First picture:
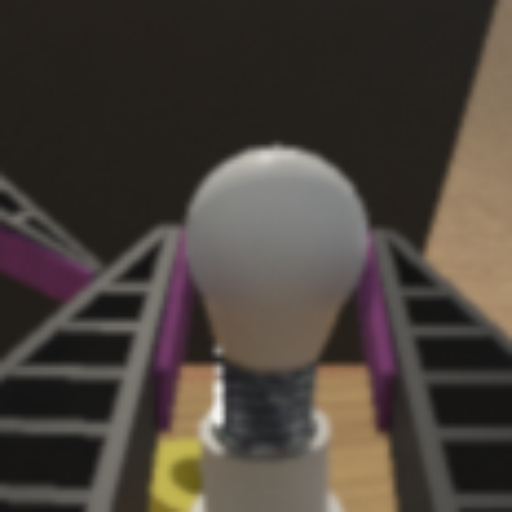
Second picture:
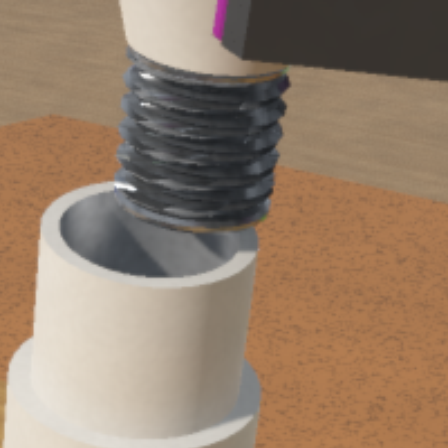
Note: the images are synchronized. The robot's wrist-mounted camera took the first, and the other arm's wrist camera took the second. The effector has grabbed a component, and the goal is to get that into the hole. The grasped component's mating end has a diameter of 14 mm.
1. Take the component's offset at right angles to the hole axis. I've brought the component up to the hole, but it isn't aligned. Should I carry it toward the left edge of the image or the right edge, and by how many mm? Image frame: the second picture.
The left edge, 3.3 mm
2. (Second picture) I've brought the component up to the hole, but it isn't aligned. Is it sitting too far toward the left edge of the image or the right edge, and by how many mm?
The right edge, 3.3 mm
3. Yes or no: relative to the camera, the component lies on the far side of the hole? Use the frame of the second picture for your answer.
Yes
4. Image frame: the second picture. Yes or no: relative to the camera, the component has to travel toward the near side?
Yes
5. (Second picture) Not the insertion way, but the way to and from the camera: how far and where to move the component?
2.0 mm closer to the camera
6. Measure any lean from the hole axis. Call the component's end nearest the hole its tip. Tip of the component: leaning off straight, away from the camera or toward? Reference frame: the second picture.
Toward
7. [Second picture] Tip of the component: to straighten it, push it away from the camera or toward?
Away
